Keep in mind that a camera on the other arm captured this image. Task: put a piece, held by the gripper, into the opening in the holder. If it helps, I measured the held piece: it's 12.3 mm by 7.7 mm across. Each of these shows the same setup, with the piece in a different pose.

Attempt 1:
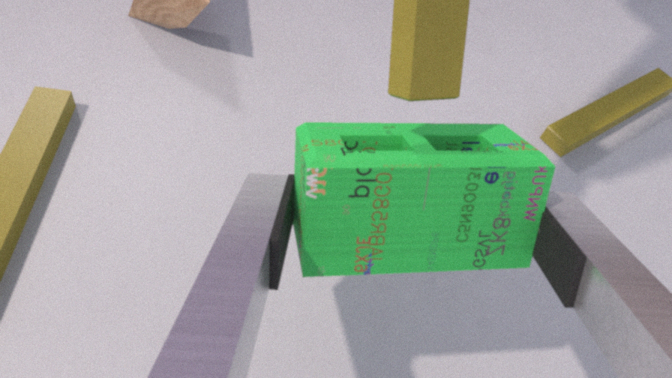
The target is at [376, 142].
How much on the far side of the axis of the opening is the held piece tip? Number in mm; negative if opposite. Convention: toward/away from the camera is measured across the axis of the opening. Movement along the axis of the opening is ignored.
3
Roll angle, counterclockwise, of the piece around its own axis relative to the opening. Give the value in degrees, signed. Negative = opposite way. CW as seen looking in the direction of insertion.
18
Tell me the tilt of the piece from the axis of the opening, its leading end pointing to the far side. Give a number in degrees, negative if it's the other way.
-6
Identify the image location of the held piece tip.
[423, 97]
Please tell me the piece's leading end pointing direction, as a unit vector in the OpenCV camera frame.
[-0.03, 0.95, 0.32]
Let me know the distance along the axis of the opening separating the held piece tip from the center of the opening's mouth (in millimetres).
10 mm

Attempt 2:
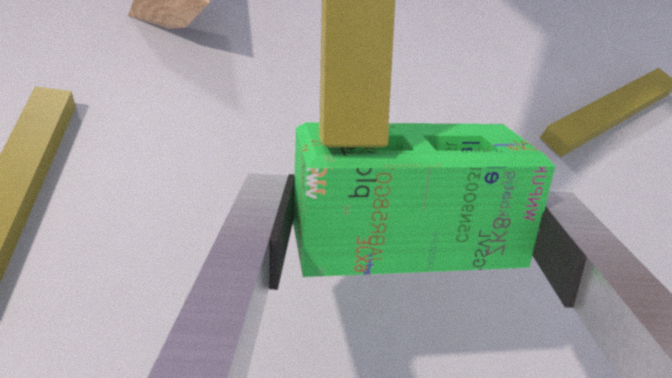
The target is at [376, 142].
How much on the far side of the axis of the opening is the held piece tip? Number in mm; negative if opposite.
-7
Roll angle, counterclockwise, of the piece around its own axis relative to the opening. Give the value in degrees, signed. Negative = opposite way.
-2
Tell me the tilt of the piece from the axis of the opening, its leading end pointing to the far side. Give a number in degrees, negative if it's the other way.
-9
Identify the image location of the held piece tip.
[352, 143]
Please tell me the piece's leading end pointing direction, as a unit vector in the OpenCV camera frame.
[-0.03, 0.96, 0.28]
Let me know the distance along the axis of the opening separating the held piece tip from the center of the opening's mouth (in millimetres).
2 mm

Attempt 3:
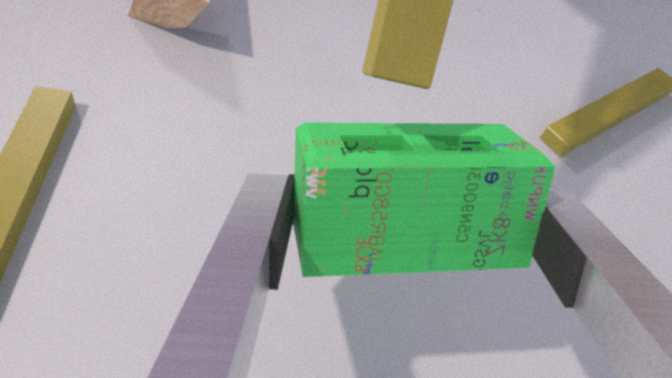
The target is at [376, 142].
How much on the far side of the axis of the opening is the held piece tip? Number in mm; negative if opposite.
1
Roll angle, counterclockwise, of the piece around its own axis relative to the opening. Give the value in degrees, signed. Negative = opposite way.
1
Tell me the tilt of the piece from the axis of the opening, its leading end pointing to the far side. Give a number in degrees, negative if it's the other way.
-13
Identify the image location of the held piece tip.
[394, 81]
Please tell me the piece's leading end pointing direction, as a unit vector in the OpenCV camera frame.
[-0.22, 0.95, 0.23]
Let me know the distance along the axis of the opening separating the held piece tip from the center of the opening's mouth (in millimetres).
13 mm

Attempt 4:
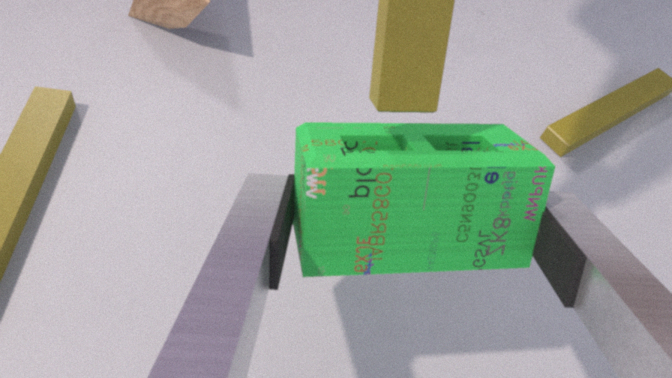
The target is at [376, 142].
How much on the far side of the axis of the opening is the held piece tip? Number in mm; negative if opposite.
1
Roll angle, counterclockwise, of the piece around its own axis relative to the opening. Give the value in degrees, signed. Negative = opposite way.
-1
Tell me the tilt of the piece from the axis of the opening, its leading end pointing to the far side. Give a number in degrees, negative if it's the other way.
2
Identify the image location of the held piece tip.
[401, 106]
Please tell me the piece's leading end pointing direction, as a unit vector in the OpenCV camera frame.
[-0.07, 0.89, 0.46]
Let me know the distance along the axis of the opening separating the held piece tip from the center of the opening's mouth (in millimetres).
8 mm

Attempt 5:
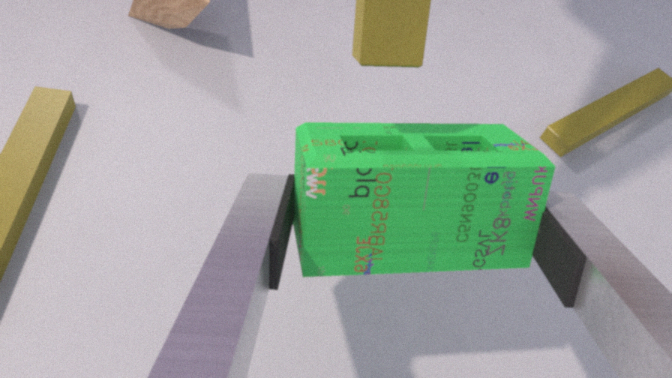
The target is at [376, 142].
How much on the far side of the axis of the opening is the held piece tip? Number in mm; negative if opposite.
0
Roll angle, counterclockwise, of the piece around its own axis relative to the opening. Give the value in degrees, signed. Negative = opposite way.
0
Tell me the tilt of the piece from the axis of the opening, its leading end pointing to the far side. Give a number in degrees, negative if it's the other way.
0
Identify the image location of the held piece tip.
[386, 63]
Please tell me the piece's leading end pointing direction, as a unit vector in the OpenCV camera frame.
[-0.06, 0.90, 0.42]
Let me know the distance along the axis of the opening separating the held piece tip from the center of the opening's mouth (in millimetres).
16 mm

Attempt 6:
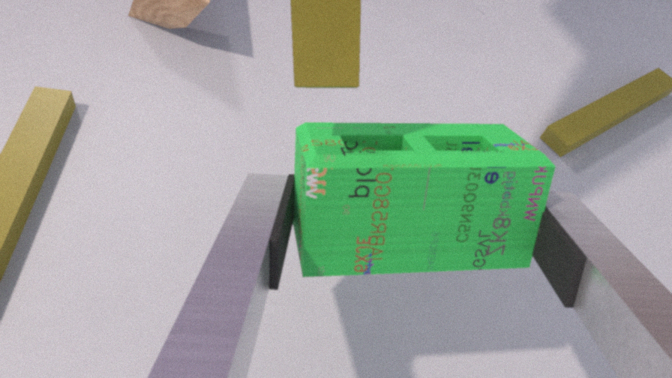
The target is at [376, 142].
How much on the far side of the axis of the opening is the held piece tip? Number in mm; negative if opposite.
-3
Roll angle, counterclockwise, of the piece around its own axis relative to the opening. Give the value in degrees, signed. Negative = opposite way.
-10
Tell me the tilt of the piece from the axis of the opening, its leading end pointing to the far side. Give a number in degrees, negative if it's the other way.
5
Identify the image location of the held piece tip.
[327, 82]
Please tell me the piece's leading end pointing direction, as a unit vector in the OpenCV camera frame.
[0.00, 0.86, 0.50]
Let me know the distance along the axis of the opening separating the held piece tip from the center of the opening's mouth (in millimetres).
13 mm

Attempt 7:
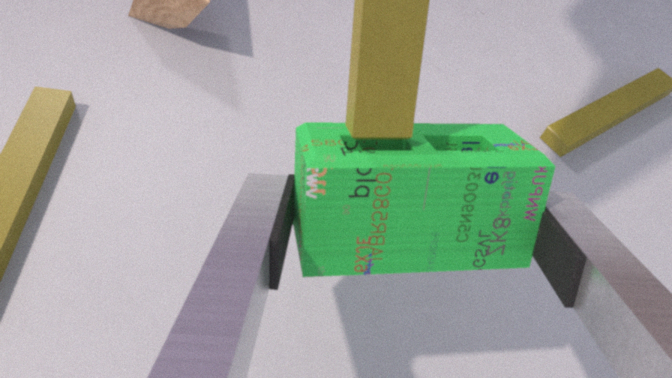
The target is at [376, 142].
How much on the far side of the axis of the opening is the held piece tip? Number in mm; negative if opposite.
0
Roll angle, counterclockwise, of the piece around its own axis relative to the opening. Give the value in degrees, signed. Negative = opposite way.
0
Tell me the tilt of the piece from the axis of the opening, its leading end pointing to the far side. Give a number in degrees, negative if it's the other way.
0
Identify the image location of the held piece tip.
[377, 133]
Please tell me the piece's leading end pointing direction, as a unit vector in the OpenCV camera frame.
[-0.06, 0.90, 0.43]
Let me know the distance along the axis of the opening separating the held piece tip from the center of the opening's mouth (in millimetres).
2 mm
